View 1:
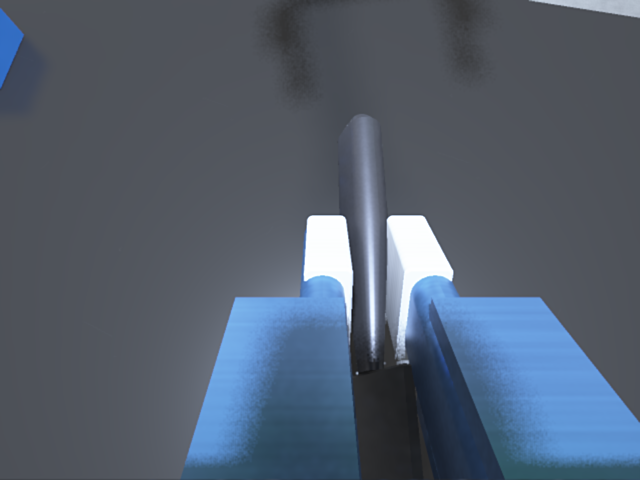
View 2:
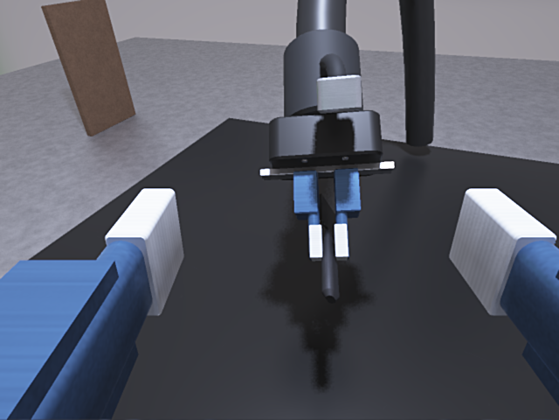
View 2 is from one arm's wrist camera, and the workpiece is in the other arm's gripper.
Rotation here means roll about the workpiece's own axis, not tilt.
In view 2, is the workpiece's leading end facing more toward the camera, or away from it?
Toward
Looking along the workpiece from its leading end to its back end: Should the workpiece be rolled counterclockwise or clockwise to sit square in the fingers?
Clockwise
